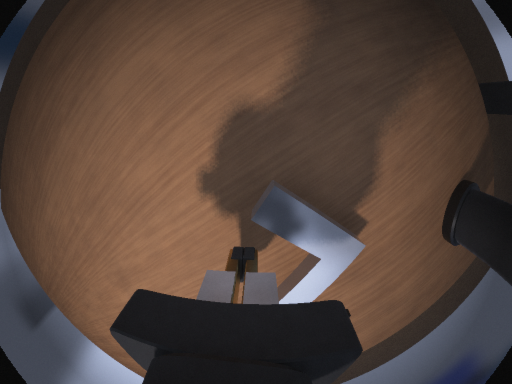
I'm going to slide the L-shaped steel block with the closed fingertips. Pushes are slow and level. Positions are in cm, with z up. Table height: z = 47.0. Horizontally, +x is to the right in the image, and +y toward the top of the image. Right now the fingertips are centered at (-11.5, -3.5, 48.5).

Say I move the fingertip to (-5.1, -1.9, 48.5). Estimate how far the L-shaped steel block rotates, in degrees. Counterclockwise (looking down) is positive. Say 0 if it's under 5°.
-31

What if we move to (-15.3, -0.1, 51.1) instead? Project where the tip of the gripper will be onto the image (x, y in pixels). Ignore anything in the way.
(179, 236)

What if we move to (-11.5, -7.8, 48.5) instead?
(245, 295)

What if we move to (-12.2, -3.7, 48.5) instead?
(235, 261)
